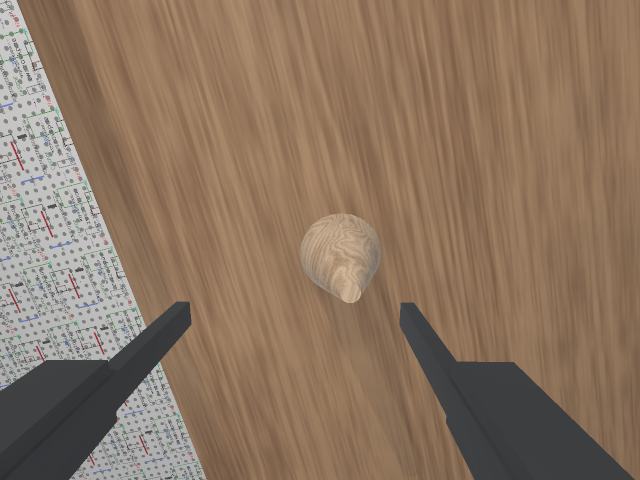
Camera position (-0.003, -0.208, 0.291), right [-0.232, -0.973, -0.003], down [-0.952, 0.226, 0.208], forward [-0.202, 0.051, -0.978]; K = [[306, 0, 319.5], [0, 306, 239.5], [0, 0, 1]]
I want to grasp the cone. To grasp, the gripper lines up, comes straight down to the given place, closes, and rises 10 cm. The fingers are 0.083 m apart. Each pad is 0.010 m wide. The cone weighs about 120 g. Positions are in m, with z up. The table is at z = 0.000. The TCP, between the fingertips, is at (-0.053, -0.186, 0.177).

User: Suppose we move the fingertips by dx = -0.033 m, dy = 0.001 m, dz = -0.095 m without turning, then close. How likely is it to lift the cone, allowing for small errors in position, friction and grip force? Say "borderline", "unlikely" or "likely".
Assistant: unlikely

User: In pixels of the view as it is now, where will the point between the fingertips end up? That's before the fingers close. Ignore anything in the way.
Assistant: (316, 296)

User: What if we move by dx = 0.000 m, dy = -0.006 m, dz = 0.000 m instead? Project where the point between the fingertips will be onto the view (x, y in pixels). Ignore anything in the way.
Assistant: (309, 308)
